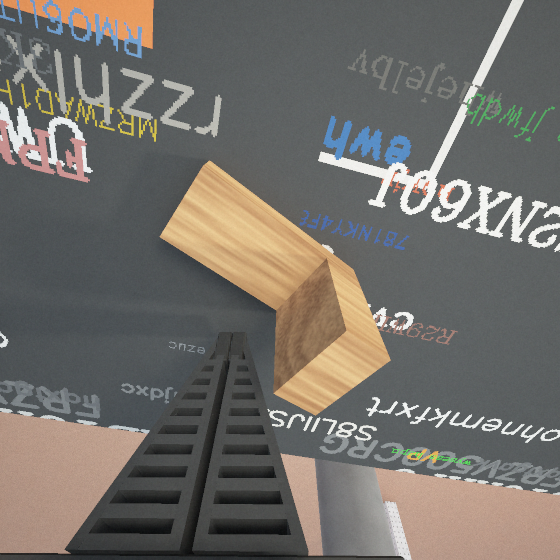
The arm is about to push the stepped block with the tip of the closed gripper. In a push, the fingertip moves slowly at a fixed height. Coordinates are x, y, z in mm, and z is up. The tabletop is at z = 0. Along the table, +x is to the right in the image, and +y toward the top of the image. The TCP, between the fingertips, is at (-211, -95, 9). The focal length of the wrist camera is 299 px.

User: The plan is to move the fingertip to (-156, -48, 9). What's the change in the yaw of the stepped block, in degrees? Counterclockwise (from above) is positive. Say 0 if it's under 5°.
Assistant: 55

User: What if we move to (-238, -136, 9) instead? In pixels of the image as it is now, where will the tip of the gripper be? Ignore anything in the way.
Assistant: (194, 392)

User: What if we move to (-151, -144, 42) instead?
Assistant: (349, 459)

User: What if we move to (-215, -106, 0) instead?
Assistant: (231, 345)
